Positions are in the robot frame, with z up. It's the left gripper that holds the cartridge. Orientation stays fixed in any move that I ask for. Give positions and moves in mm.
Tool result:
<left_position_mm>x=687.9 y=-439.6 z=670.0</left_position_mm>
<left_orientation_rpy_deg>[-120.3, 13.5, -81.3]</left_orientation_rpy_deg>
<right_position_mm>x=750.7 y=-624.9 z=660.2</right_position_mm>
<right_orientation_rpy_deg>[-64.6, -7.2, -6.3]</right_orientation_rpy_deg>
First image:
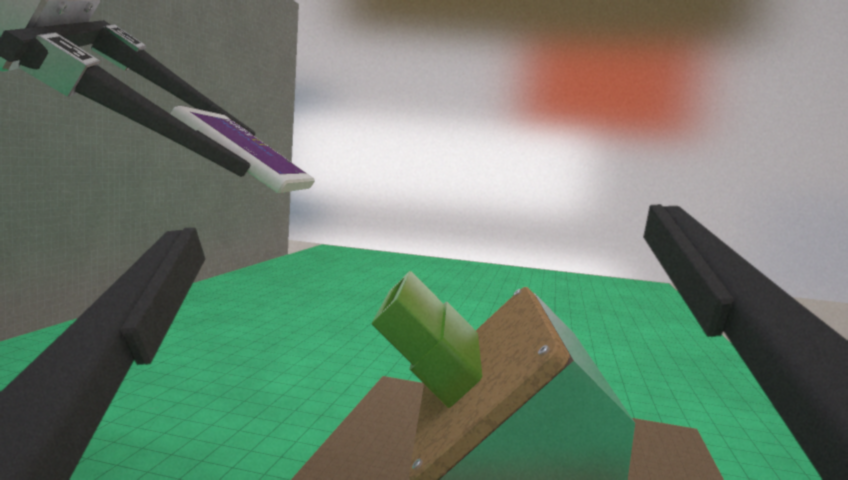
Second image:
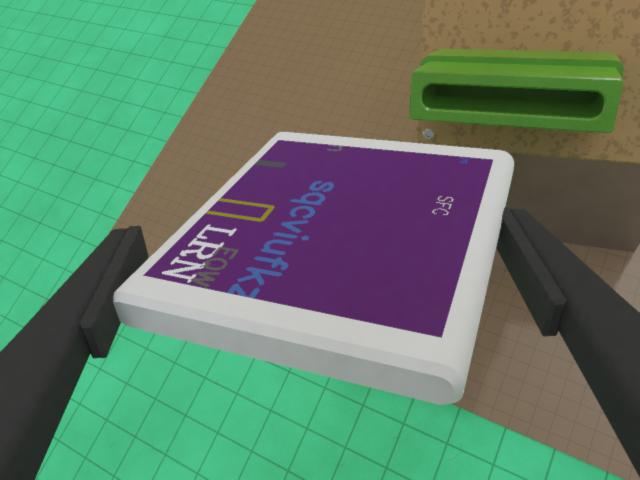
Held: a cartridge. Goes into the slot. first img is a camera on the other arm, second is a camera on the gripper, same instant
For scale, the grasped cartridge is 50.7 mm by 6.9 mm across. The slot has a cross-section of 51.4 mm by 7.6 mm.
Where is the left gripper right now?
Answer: x=687.9 y=-439.6 z=670.0
